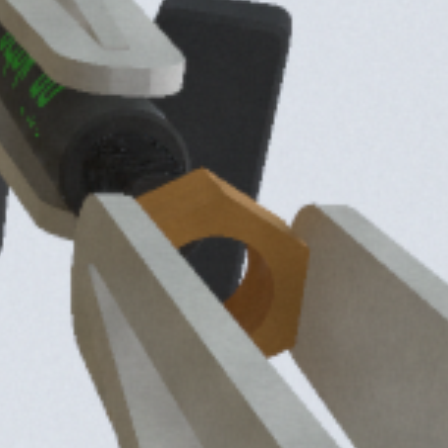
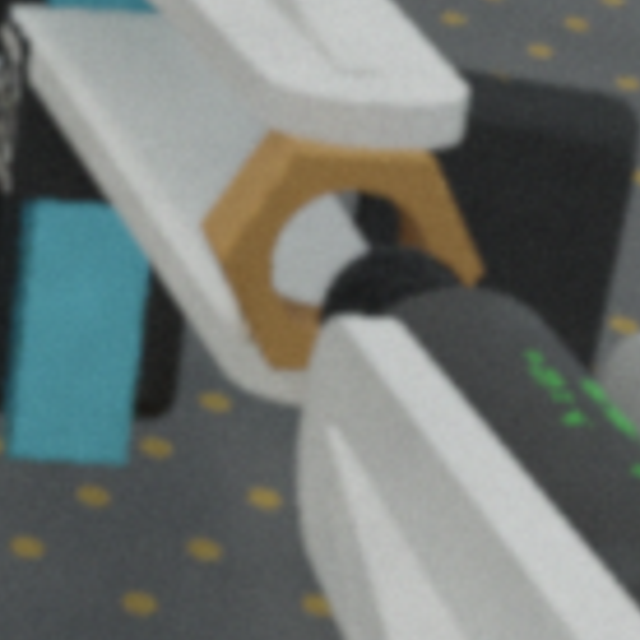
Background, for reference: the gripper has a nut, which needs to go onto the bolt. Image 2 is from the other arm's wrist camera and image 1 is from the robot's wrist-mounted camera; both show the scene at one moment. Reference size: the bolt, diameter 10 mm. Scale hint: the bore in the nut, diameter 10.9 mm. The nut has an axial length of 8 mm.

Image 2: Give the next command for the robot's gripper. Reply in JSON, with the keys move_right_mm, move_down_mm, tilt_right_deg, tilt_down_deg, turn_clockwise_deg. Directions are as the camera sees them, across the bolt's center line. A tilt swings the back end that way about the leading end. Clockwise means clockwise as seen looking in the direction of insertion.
{"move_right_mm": 0.4, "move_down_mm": 0.0, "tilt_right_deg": 0, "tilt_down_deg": 0, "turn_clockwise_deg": 0}
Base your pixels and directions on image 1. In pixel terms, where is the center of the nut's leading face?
x=188, y=261
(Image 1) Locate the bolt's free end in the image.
x=161, y=221
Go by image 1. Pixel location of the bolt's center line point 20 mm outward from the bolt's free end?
x=215, y=292
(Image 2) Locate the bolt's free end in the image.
x=390, y=313
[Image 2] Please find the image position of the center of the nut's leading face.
x=350, y=265
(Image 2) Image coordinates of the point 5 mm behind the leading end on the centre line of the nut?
x=336, y=245
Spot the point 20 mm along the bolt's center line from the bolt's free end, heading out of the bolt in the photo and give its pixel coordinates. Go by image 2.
x=329, y=228
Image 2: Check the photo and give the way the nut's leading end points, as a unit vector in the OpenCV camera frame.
[-0.01, 0.31, -0.95]
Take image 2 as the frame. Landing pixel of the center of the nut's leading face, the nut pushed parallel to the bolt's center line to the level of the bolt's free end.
x=385, y=313
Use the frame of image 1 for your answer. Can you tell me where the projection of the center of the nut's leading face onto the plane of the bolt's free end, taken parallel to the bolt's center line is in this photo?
x=160, y=224
